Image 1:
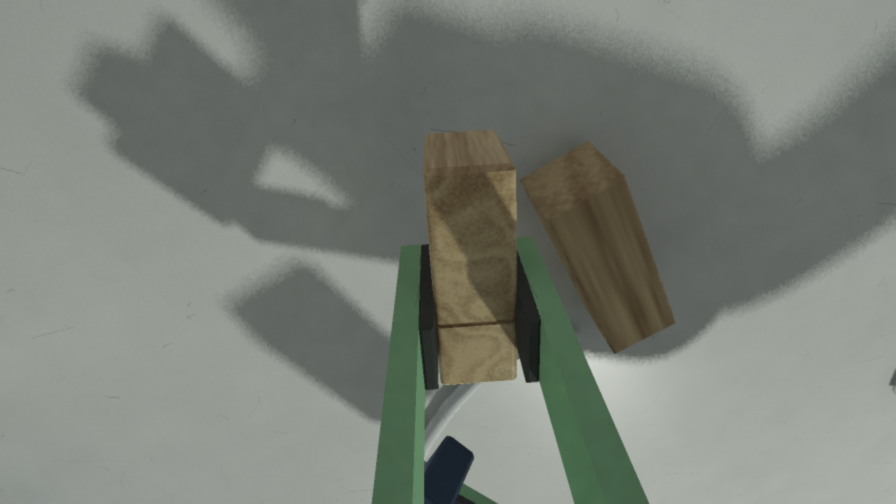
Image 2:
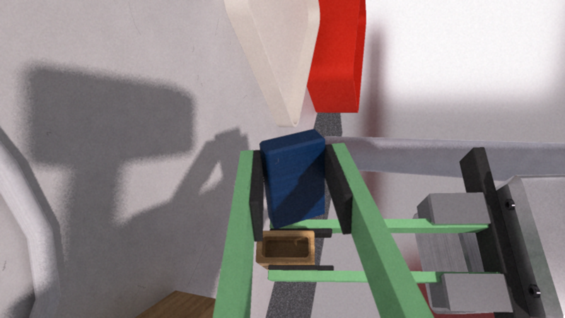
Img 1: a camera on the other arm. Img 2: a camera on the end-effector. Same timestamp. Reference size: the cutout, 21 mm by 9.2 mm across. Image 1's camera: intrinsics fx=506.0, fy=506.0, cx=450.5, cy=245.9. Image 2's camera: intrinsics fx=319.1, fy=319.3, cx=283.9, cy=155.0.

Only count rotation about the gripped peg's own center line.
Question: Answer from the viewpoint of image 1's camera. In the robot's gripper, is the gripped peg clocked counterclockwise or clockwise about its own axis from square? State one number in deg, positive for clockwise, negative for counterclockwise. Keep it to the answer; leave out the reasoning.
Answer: 17

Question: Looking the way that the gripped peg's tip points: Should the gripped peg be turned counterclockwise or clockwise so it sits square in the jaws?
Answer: Clockwise

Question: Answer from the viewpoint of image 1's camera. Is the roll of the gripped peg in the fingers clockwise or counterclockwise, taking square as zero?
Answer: Clockwise
